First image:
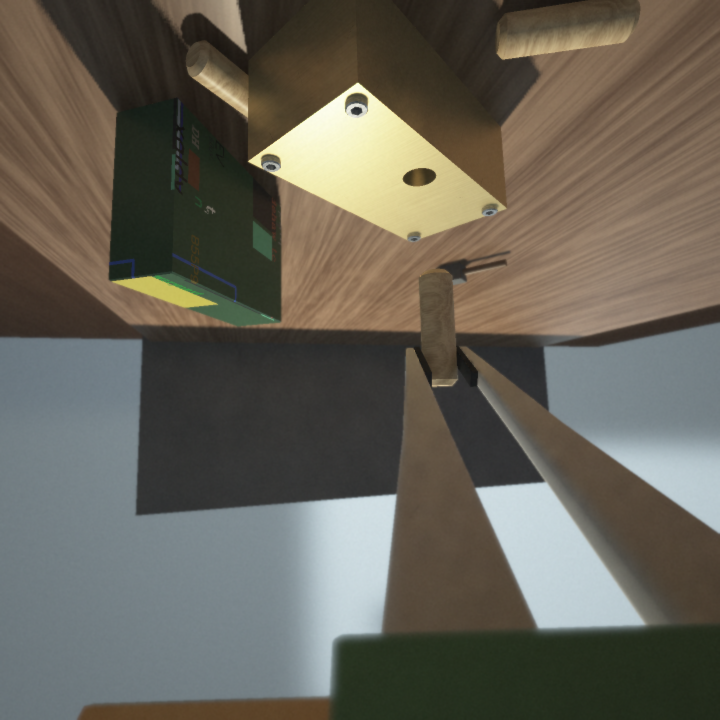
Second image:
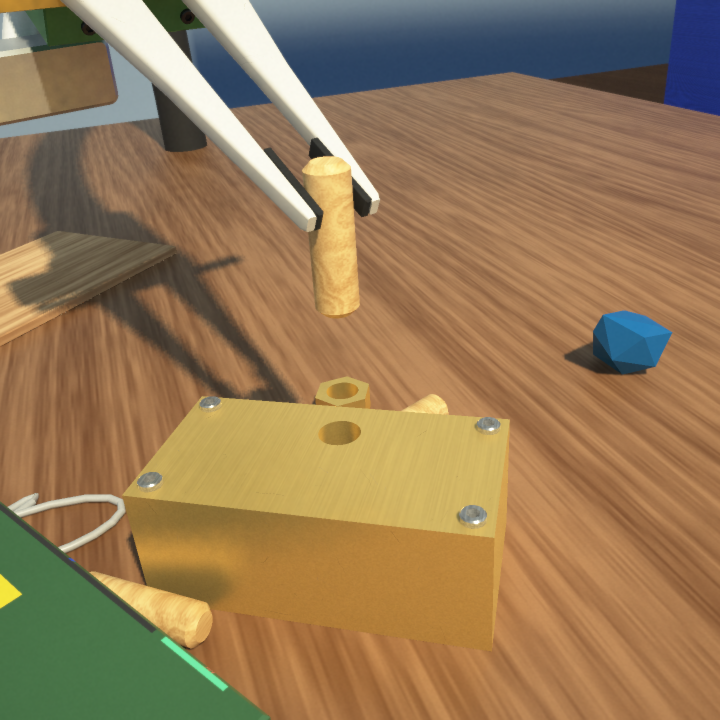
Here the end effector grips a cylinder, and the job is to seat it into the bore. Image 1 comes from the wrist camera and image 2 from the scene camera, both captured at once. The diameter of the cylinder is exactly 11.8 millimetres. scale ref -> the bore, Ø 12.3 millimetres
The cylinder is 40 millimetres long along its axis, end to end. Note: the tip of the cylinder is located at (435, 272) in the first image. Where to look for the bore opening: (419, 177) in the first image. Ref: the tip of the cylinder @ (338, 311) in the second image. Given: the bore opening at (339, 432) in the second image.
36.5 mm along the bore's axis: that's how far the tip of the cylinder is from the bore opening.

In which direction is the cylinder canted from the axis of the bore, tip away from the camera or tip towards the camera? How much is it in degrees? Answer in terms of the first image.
towards, 1°
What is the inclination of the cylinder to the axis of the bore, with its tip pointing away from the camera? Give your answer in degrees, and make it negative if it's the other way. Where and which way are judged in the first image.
-1
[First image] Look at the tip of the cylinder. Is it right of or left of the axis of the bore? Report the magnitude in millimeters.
right, 3.9 mm
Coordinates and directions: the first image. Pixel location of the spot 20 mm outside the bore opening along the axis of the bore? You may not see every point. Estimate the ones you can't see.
(421, 229)
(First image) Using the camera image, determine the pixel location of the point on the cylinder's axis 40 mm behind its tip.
(440, 385)
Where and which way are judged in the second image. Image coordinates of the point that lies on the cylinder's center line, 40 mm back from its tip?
(326, 161)
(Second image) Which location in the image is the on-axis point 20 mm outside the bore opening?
(333, 371)
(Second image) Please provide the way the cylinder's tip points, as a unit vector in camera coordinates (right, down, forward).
[0.06, 0.87, 0.49]
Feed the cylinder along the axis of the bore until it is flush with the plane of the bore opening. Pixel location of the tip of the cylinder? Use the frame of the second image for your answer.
(348, 426)
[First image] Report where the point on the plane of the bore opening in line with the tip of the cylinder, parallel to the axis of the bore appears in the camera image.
(430, 175)
